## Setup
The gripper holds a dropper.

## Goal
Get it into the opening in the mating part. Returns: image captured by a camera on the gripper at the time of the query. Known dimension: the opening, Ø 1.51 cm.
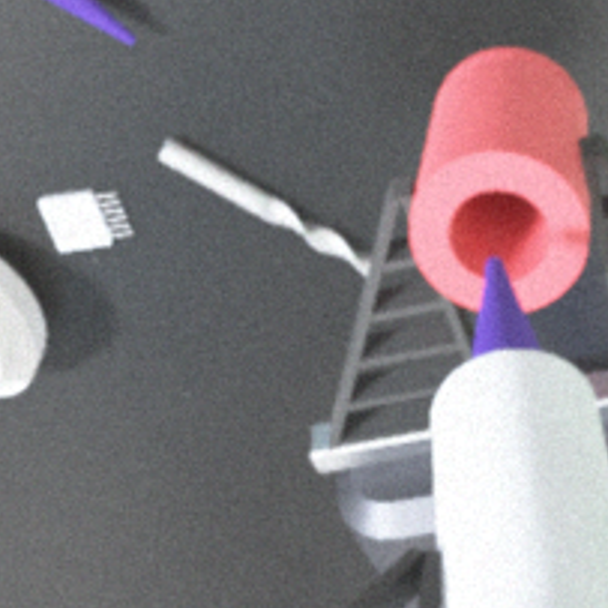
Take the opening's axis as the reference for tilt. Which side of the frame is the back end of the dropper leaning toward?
Right
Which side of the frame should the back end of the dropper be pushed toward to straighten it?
Left
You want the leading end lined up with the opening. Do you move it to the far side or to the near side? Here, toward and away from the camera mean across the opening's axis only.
Far side
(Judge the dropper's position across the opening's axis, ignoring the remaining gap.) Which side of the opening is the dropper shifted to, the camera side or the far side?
The camera side, 1.6 mm.
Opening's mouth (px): (499, 237)
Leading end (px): (494, 263)
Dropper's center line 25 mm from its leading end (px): (509, 371)
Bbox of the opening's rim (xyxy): [448, 189, 550, 281]
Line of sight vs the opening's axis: 30°
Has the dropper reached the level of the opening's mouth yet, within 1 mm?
No
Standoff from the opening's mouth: 10.2 mm
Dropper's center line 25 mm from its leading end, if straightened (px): (483, 370)
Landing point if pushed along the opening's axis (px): (498, 227)
